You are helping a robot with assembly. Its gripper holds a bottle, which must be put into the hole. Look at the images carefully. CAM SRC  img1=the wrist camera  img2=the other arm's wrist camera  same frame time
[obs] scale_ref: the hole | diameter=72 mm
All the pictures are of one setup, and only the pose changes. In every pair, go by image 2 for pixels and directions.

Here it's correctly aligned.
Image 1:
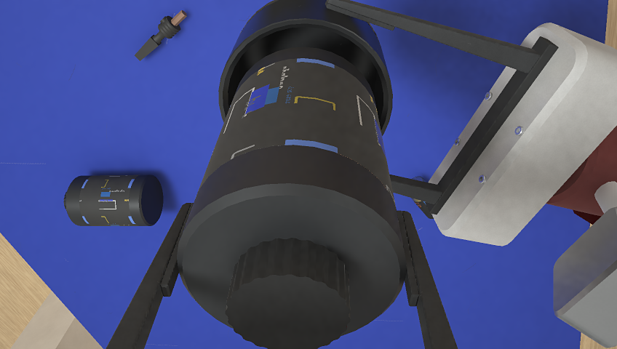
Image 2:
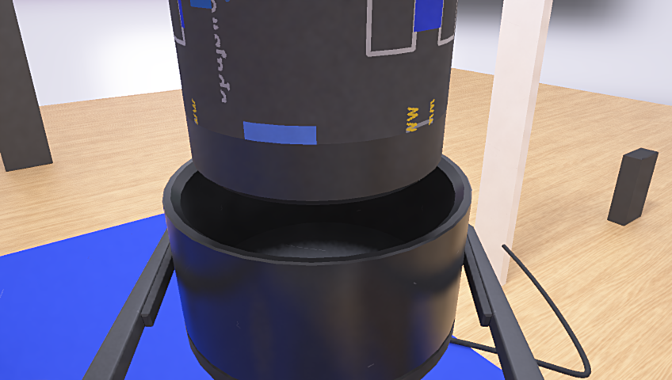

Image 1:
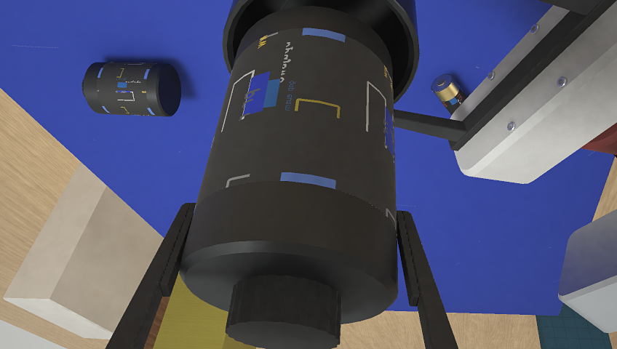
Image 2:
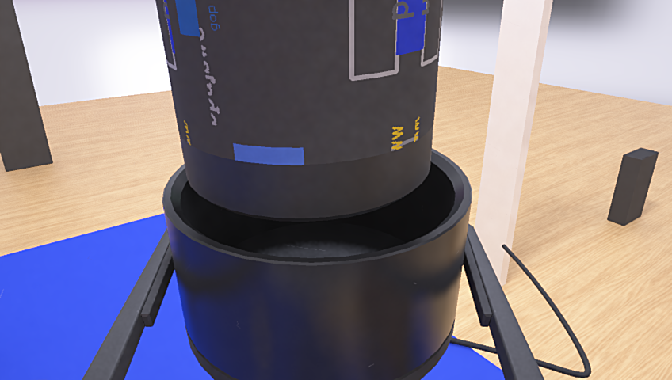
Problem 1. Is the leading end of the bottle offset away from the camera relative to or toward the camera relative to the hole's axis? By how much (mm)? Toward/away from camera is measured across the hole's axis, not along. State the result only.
away, 1.4 mm

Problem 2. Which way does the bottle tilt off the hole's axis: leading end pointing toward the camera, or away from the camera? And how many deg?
away, 0.3°
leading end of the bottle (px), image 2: (310, 165)
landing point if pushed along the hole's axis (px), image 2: (310, 174)
